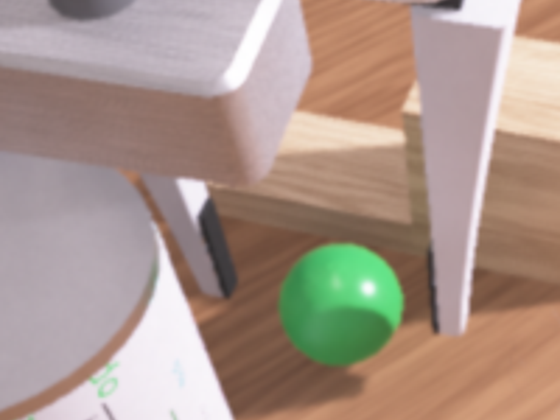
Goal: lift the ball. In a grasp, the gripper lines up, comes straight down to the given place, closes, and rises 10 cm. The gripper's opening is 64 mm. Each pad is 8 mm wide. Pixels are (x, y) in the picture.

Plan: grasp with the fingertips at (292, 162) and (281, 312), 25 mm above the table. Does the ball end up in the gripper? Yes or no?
No
